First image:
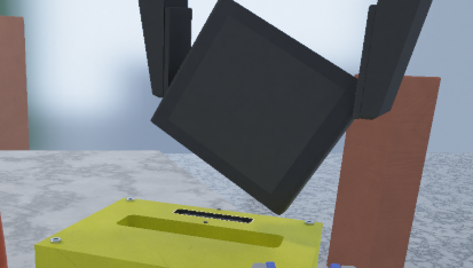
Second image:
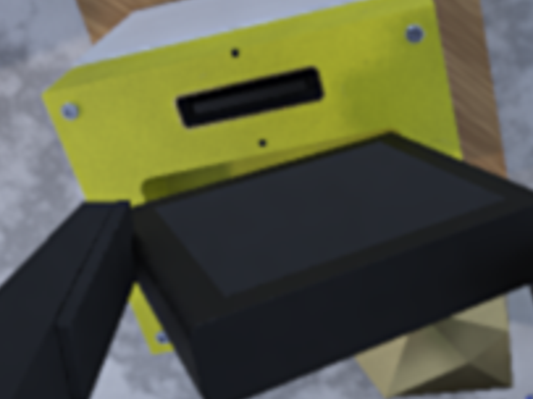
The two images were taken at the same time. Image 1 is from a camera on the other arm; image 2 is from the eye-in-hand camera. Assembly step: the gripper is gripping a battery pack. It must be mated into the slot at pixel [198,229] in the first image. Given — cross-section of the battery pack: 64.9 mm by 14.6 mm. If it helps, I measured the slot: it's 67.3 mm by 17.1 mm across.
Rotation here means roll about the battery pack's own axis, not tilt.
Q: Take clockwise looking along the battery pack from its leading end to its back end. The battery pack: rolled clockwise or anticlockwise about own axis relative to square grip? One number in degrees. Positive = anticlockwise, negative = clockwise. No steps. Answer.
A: -10
